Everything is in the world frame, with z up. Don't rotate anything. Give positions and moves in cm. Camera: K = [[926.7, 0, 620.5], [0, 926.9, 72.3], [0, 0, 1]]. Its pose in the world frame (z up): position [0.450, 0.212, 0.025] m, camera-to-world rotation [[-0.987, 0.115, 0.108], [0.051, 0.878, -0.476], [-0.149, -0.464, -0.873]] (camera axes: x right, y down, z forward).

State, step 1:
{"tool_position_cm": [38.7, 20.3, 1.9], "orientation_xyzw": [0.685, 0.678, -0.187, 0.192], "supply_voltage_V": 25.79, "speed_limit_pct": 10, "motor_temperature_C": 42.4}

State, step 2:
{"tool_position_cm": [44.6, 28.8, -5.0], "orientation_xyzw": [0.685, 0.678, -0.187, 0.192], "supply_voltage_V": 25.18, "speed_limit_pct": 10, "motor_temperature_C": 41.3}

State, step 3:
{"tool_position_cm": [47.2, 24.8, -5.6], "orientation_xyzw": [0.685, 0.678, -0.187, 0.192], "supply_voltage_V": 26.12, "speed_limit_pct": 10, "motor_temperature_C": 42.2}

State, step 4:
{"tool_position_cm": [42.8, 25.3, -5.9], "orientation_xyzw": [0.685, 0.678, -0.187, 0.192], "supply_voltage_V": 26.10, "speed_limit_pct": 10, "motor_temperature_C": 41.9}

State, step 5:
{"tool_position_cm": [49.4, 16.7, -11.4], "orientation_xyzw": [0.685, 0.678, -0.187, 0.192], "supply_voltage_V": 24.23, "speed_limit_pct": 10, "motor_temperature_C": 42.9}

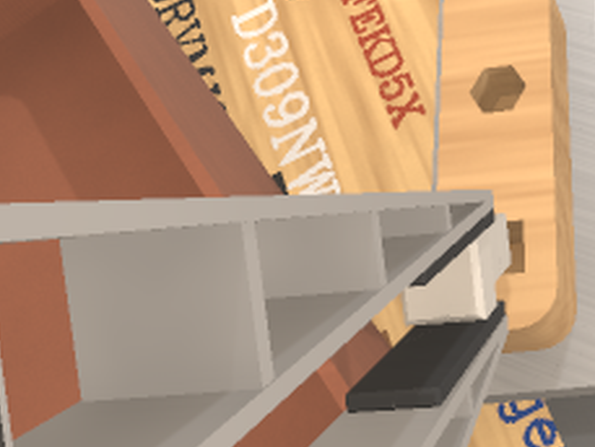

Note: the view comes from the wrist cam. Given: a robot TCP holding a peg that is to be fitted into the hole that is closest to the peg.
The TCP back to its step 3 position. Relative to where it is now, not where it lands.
[-2.2, 8.1, 5.8]
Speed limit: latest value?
10%
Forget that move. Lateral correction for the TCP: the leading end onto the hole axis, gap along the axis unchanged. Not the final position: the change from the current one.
[-0.1, 0.0, 0.0]
